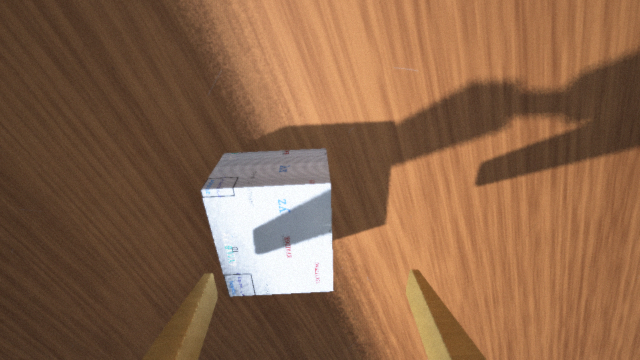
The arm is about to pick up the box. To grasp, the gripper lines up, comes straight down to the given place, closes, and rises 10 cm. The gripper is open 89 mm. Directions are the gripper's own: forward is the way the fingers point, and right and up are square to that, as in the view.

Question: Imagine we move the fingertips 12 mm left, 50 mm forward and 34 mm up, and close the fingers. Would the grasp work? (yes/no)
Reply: yes
